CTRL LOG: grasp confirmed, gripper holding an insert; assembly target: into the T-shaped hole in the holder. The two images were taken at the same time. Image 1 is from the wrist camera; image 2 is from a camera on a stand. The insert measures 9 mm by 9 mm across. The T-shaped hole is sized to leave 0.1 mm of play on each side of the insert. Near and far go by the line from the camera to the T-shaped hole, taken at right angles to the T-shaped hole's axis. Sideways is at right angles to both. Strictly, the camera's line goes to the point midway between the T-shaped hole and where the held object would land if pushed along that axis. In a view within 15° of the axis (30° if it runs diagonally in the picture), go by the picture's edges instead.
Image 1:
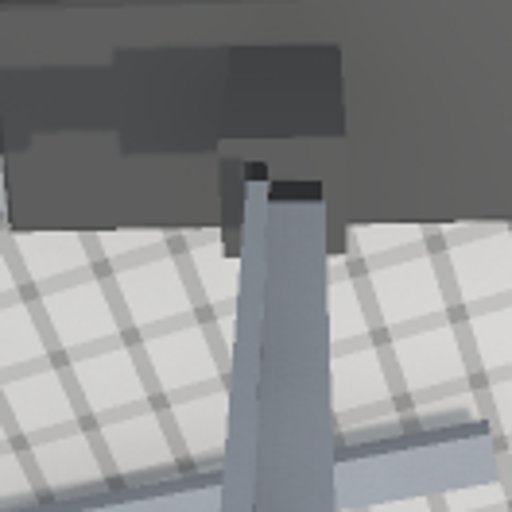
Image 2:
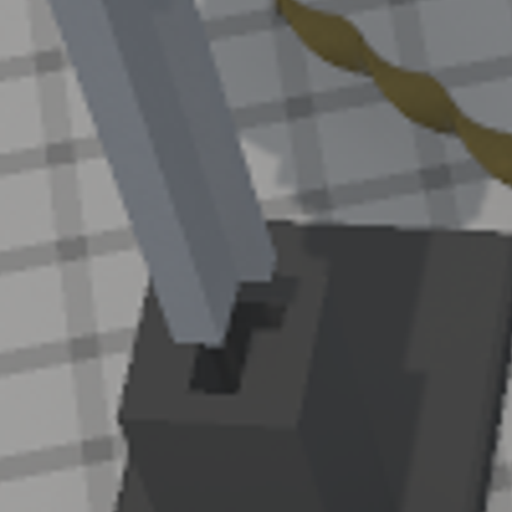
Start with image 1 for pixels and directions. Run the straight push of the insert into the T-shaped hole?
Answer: No. Twist the insert 2° anticlockwise, as seen from its back end. Shift the insert 0.6 mm away from the viewer. Then guide it straight in.
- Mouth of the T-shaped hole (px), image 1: (283, 198)
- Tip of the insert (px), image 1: (285, 217)
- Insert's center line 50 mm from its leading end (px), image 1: (280, 430)
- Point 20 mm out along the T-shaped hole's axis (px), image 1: (281, 265)
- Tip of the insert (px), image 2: (210, 298)
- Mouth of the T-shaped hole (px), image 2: (223, 347)
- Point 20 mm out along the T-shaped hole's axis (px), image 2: (172, 200)
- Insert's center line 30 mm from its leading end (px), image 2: (128, 61)
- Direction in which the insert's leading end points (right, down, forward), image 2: [0.04, 0.50, 0.86]
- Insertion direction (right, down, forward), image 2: [0.04, 0.50, 0.86]
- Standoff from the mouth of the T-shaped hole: 7.5 mm
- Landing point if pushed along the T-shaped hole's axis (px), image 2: (228, 350)
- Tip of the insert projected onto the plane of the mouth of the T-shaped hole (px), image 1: (285, 193)
